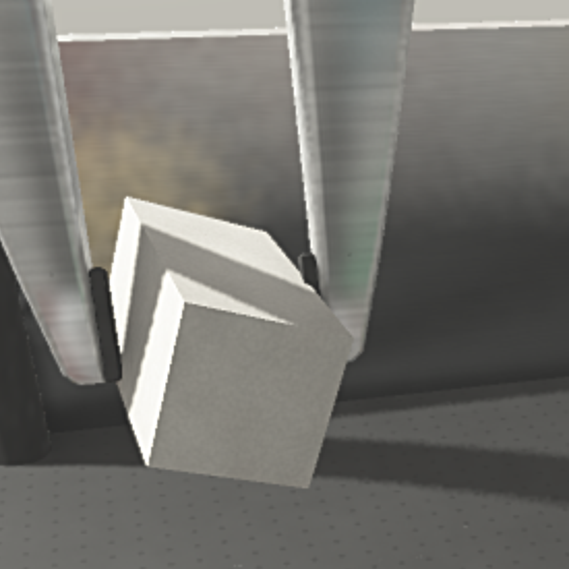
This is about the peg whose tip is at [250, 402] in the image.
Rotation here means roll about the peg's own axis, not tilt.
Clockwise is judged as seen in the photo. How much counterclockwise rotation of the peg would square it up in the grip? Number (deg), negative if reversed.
20

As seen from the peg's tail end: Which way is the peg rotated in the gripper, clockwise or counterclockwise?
Counterclockwise

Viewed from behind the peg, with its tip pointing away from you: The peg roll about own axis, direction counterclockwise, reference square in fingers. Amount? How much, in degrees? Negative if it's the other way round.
20

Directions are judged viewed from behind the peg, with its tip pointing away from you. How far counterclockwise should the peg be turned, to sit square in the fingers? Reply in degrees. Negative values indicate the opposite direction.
-20
